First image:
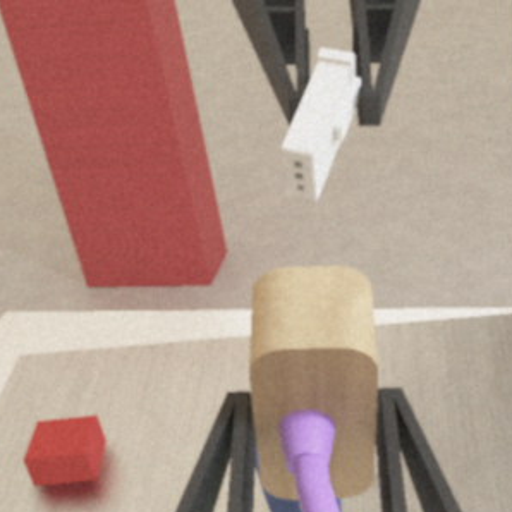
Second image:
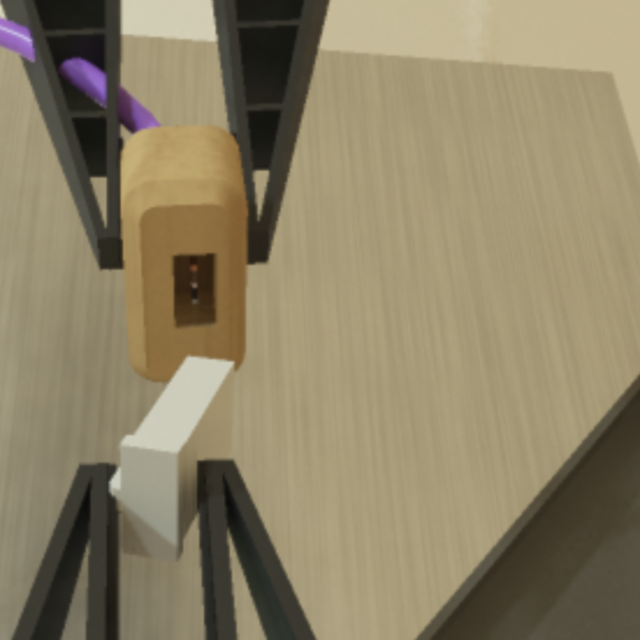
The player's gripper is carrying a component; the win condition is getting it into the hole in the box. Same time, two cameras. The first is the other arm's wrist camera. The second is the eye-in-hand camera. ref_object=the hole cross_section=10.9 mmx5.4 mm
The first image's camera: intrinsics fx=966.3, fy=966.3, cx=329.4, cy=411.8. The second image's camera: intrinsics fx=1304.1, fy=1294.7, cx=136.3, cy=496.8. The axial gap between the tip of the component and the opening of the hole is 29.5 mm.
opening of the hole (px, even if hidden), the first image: (305, 336)
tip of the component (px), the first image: (299, 176)
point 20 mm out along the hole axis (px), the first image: (304, 241)
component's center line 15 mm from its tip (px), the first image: (327, 108)
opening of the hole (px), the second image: (195, 291)
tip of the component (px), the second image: (210, 402)
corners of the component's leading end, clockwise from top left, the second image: (188, 354), (234, 360), (232, 448), (187, 442)
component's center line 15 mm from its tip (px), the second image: (170, 469)
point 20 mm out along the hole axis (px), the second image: (202, 386)
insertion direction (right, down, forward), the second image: [-0.01, -0.67, 0.75]
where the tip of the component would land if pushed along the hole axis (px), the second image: (198, 256)
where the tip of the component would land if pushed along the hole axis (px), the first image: (300, 309)

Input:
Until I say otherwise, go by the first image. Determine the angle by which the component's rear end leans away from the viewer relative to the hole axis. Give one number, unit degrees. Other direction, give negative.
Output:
-11

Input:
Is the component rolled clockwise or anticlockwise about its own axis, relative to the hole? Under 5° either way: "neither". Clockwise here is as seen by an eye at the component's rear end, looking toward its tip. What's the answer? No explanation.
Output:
neither

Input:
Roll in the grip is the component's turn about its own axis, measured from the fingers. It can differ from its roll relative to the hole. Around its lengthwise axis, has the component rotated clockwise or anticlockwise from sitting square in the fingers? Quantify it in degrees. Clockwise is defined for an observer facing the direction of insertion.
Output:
2° clockwise

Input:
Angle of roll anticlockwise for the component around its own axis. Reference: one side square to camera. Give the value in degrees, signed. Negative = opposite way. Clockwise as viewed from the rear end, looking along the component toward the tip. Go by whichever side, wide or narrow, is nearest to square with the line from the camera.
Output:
-19

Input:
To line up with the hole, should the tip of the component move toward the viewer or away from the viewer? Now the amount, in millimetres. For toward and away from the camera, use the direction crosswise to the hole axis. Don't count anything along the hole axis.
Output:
5.0 mm away

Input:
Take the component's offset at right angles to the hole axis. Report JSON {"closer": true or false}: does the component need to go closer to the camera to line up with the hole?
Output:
{"closer": false}

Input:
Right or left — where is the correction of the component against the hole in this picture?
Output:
Right

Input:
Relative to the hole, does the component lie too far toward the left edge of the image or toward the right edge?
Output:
It lies too far toward the left edge.

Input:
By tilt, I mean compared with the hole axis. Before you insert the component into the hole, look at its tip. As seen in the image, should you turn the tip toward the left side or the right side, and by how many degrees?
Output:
The right side, 18 degrees
